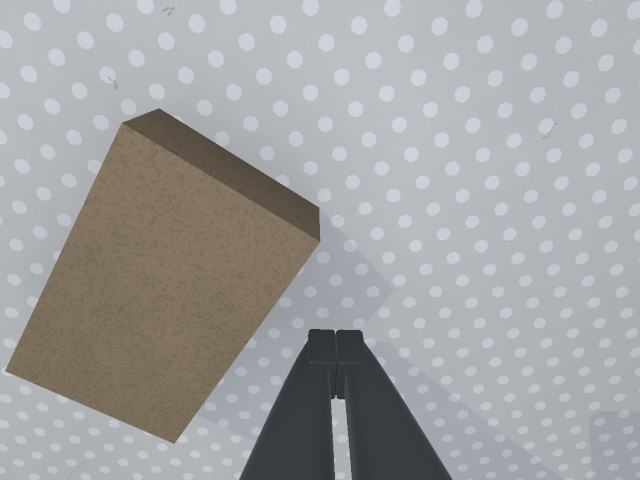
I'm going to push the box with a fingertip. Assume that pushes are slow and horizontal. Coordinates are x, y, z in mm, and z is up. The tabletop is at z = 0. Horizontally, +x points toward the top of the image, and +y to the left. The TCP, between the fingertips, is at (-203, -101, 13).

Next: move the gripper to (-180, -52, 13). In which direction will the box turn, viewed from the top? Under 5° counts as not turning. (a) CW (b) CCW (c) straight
c

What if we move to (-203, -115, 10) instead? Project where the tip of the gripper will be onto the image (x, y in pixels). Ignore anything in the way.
(372, 340)
